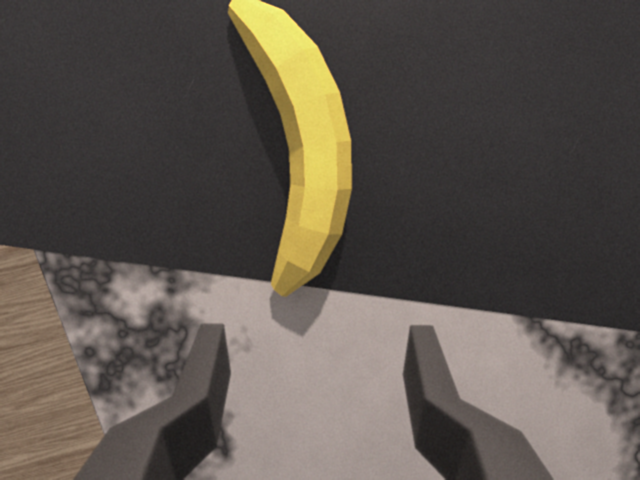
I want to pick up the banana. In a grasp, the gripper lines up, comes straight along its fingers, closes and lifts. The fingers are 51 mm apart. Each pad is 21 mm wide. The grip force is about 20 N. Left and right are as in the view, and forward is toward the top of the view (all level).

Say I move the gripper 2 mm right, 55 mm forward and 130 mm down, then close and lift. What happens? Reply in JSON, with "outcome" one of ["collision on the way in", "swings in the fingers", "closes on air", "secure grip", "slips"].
{"outcome": "secure grip"}

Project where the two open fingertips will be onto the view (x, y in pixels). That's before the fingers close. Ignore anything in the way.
(275, 155) and (371, 156)

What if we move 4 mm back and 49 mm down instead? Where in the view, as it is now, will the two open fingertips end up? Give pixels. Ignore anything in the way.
(251, 311) and (384, 312)

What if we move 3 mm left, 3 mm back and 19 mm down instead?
(229, 334) and (386, 336)
